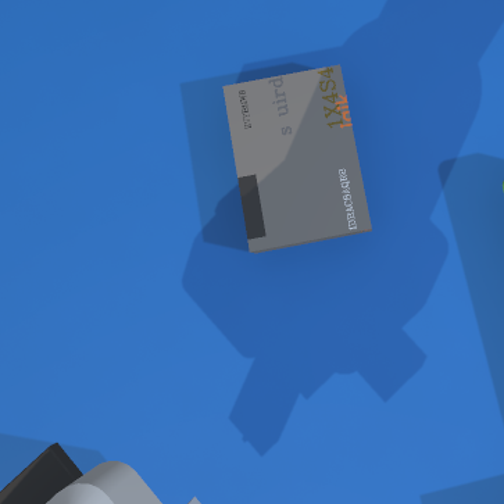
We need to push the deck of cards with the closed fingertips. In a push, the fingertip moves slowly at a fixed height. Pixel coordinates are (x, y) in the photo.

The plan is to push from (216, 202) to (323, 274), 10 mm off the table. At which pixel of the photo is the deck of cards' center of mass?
(297, 159)

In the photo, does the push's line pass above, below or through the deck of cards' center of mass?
Below it

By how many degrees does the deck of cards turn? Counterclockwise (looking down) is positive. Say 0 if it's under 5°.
29
